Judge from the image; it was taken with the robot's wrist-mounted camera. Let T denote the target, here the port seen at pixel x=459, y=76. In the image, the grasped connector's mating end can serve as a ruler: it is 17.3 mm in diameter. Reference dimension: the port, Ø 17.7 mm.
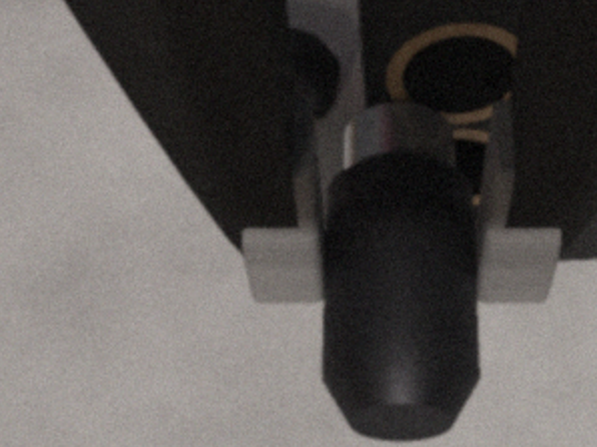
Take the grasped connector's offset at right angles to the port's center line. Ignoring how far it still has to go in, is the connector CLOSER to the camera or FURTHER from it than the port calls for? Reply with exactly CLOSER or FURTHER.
FURTHER

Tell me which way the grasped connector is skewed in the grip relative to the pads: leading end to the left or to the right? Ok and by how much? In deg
0°

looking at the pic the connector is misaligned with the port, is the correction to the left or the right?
to the right

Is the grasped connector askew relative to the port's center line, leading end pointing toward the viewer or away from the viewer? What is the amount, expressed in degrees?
toward, 2°

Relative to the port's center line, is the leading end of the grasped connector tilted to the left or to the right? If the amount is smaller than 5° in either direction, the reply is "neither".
neither

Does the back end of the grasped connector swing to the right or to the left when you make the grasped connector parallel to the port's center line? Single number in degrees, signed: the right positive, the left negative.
3

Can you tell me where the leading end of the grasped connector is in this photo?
(399, 123)

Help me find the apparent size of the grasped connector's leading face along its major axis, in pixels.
75 px

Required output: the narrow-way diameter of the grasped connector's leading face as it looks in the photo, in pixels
46 px

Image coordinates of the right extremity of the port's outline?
(518, 71)

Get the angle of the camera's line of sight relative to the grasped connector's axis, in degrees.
54°

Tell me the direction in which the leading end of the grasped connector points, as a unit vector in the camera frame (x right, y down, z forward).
[0.00, -0.91, 0.42]

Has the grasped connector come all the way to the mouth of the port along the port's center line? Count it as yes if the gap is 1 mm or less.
yes

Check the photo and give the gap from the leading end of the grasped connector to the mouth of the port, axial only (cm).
0.1 cm

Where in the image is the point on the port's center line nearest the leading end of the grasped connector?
(460, 79)

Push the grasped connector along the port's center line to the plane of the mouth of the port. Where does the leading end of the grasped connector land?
(399, 120)
